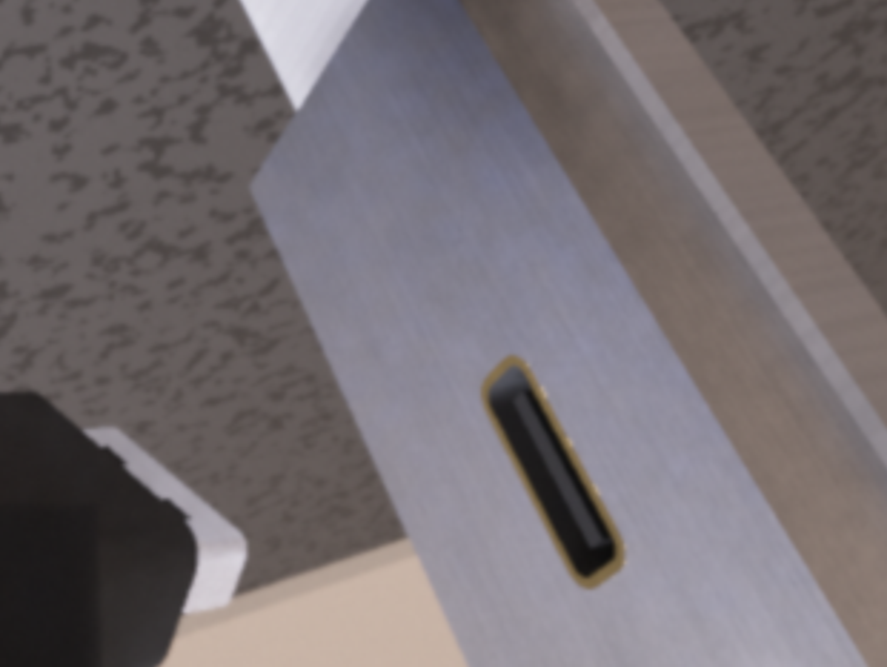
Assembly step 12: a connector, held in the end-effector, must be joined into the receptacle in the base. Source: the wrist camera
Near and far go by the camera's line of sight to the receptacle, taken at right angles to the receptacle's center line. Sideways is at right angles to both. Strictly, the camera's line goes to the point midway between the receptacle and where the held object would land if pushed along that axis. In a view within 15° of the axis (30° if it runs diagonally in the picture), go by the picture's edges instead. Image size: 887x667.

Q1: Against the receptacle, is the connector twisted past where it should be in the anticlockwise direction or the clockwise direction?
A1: anticlockwise
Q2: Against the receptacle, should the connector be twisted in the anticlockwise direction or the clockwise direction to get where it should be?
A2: clockwise
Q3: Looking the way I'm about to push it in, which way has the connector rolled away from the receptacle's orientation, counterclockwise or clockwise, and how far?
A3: Counterclockwise, 32.1°.
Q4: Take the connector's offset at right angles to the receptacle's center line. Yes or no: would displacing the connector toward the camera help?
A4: Yes
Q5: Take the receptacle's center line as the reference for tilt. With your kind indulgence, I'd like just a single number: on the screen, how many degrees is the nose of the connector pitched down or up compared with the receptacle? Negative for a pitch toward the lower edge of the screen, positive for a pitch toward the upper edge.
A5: -3.3°
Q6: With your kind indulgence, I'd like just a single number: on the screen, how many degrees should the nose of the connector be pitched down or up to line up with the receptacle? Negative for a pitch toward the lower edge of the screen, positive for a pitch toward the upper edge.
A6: +3.3°
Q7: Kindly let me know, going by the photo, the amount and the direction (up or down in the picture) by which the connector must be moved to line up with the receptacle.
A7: Down, 3.5 mm
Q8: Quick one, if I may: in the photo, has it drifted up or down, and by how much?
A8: Up, 3.5 mm
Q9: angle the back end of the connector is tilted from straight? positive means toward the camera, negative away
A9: +20.5°
